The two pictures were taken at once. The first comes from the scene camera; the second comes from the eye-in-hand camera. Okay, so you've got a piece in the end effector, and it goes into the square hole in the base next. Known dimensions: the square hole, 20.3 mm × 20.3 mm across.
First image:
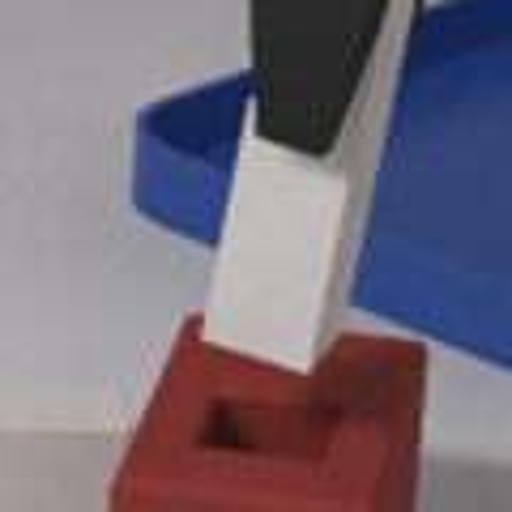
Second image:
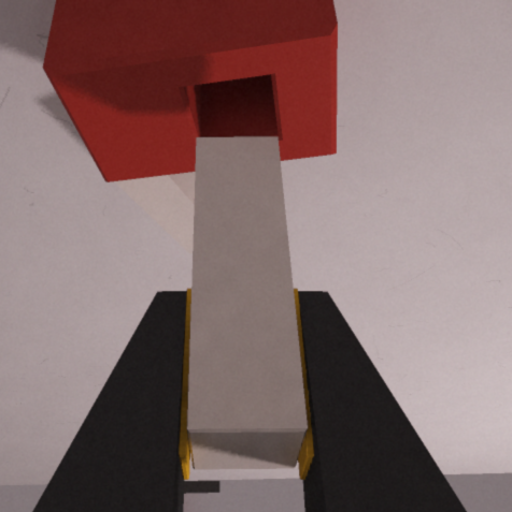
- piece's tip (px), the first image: [271, 337]
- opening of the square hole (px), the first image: [270, 424]
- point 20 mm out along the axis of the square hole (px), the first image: [278, 310]
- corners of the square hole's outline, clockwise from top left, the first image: [219, 389], [342, 405], [324, 460], [196, 444]
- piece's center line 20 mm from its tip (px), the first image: [295, 224]
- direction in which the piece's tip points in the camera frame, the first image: [-0.21, 0.90, 0.37]
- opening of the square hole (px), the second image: [233, 115]
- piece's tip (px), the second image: [236, 165]
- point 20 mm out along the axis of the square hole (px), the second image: [236, 179]
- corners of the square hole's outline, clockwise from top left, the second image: [183, 89], [271, 77], [278, 138], [200, 148]
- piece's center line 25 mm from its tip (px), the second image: [239, 250]
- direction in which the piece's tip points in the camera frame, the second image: [-0.01, -0.79, 0.61]
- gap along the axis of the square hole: 15.3 mm
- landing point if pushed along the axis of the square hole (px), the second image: [234, 117]
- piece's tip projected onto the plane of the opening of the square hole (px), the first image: [265, 423]

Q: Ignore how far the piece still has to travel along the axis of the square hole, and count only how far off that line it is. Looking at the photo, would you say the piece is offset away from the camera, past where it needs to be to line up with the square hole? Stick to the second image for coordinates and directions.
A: Yes

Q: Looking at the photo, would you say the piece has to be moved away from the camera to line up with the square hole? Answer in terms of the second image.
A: No

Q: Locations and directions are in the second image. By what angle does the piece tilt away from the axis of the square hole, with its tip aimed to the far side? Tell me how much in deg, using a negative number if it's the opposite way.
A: 7.2

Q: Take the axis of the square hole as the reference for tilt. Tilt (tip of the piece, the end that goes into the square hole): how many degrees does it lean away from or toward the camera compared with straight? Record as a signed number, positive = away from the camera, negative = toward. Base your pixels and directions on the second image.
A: 7.2°

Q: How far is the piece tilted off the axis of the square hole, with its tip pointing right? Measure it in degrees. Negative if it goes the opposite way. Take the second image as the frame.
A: 0.4

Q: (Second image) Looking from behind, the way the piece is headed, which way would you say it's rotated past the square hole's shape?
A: Clockwise.

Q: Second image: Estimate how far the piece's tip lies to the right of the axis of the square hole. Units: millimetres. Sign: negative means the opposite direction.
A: 0.2
